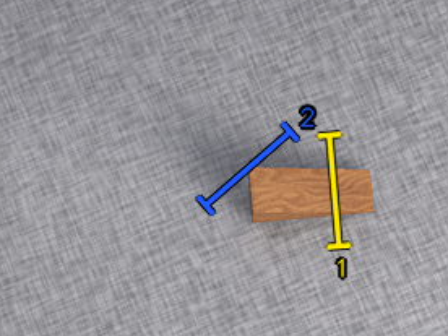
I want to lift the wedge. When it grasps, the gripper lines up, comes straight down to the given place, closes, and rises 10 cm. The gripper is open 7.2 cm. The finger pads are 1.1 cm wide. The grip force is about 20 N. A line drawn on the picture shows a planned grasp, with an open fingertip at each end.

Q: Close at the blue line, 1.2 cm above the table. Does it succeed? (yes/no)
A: no
